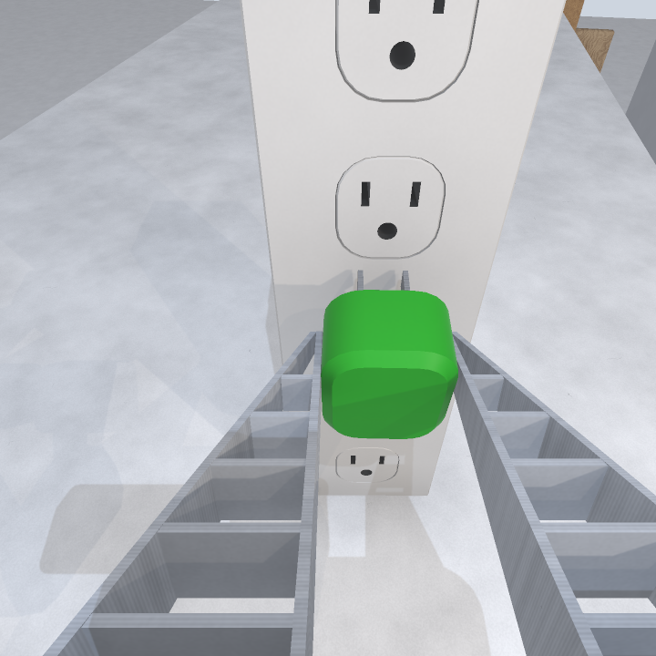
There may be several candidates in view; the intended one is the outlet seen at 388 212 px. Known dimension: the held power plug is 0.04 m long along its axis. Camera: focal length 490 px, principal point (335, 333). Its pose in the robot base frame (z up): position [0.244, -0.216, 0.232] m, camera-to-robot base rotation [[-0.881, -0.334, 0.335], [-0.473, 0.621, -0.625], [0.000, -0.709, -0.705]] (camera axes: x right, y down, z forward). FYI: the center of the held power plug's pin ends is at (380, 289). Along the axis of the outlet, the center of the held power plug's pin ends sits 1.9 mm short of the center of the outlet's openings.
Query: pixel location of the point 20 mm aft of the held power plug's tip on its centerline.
(383, 342)
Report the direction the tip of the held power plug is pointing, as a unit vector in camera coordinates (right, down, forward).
[0.02, -0.77, 0.64]
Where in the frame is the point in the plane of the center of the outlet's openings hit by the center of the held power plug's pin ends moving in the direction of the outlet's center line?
(380, 285)
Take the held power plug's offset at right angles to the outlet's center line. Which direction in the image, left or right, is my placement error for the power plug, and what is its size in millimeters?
Left, 4.7 mm
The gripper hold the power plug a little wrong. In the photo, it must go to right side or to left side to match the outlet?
Right side
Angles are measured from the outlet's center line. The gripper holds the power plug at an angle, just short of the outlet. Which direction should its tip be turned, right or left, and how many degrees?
Left, 2.0 degrees
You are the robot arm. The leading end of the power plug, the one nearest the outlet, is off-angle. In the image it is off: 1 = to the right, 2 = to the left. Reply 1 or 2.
1
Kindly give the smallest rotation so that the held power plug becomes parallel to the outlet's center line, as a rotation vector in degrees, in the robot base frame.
[5, 3, 1]
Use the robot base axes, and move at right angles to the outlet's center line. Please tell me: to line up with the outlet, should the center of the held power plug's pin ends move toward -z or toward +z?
+z
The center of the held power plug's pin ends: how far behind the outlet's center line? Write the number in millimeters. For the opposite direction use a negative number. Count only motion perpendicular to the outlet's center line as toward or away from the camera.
24.6
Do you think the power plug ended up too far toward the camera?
No
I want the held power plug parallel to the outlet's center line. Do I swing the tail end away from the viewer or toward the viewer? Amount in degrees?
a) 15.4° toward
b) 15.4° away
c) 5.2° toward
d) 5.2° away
c
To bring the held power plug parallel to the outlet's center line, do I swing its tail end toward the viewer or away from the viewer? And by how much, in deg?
toward, 5.2°
